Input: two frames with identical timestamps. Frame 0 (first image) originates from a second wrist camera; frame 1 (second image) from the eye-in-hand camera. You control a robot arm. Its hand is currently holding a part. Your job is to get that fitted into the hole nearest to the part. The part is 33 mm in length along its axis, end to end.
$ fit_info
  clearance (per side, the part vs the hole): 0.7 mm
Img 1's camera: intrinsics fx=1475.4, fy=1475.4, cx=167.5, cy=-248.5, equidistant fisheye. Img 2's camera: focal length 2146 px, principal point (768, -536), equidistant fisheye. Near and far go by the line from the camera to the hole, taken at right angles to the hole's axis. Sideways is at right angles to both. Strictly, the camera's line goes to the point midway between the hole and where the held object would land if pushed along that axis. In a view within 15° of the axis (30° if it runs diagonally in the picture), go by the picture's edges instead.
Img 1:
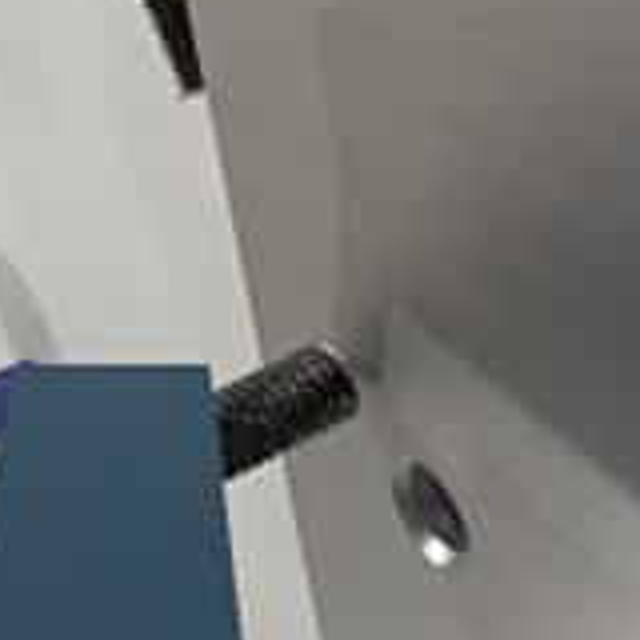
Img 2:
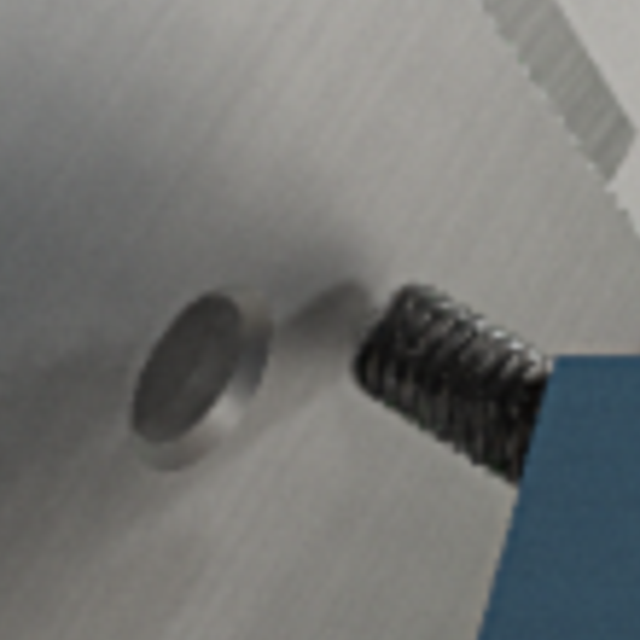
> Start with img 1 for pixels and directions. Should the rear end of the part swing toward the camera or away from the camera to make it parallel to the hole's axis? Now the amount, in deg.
Away, 5 degrees
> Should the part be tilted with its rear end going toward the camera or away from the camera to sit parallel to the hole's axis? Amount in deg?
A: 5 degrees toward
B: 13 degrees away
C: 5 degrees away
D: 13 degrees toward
C
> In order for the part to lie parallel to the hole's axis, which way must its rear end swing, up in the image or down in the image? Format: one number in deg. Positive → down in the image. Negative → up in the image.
-1
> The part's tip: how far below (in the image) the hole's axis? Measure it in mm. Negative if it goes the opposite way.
-14.7
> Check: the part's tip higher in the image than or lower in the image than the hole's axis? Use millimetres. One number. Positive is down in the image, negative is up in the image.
-14.7
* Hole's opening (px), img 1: (429, 514)
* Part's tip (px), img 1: (334, 380)
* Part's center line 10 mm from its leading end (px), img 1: (240, 426)
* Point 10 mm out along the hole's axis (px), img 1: (333, 566)
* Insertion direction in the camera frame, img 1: [0.87, -0.23, 0.43]
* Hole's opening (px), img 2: (203, 378)
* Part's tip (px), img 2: (389, 335)
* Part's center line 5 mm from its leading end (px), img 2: (455, 376)
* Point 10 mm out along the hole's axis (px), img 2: (347, 460)
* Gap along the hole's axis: 2.2 mm
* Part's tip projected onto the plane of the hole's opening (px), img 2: (360, 319)
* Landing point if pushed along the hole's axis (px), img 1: (355, 370)
